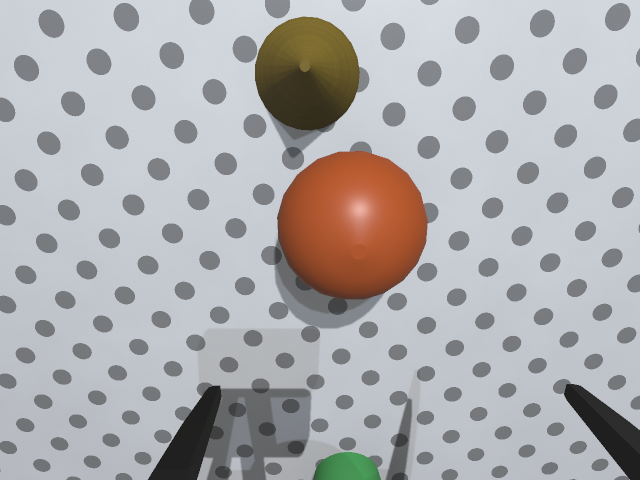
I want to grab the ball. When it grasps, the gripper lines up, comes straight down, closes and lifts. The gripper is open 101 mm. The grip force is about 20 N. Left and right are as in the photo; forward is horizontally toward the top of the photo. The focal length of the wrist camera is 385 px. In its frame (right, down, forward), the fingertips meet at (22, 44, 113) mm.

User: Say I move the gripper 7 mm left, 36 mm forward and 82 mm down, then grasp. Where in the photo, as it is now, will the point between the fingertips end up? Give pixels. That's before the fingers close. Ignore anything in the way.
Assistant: (349, 204)

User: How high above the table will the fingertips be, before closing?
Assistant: 30 mm

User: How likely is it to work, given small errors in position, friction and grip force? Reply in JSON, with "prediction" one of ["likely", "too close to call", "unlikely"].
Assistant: {"prediction": "likely"}
